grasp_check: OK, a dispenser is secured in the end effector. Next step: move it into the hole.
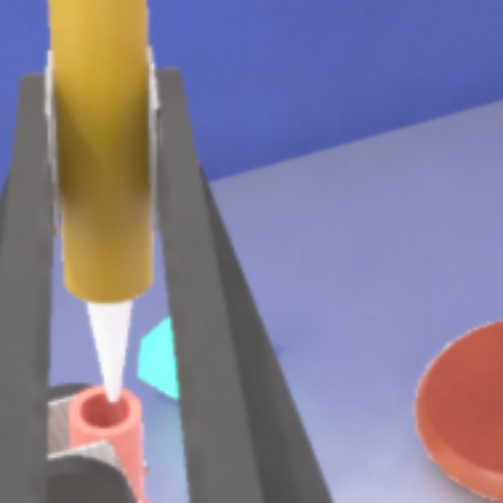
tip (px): (113, 399)
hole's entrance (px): (105, 410)
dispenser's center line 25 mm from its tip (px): (108, 257)
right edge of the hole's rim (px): (130, 409)
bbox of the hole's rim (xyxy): [79, 392, 130, 428]
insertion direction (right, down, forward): [0.03, 0.87, 0.49]
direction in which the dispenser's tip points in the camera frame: [0.03, 0.92, 0.39]
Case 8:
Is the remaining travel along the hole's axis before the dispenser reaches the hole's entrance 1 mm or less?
yes
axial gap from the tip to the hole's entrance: 0.2 mm
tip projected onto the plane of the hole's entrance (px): (113, 400)
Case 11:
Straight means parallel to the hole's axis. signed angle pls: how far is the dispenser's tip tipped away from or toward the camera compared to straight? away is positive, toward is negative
-6°
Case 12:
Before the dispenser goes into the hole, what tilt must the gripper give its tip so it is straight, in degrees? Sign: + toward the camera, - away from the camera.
-6°
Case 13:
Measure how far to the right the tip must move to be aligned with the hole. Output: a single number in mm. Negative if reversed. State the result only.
-1.4
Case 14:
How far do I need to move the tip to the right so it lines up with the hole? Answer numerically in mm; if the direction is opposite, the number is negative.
-1.4
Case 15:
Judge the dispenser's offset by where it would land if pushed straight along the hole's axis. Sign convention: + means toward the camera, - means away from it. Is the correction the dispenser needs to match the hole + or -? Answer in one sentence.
The correction is +.
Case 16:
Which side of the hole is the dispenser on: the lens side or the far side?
the far side
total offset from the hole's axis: 2.5 mm
